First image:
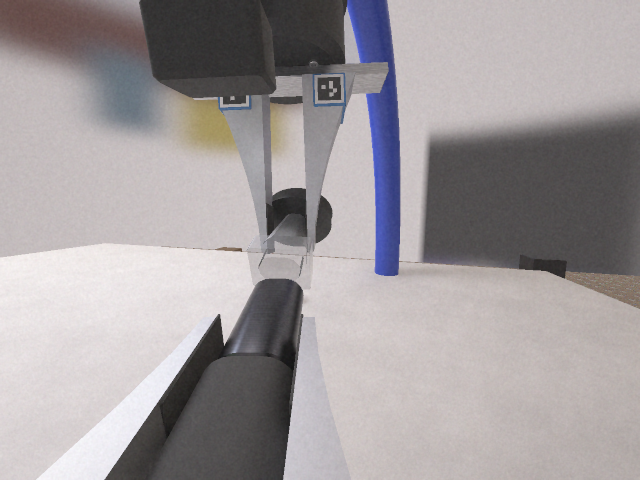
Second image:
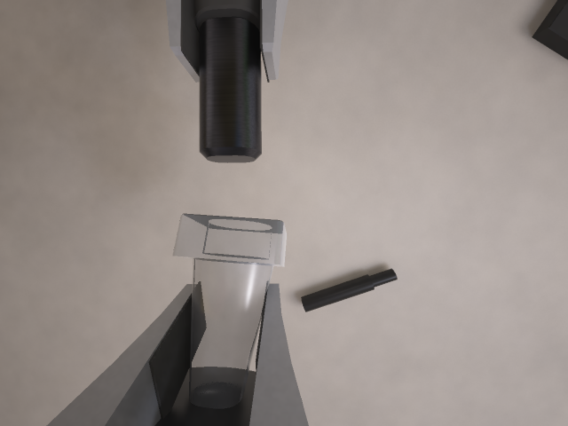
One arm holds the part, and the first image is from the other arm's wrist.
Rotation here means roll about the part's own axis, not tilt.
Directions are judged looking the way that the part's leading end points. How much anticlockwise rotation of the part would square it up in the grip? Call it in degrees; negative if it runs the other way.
-2
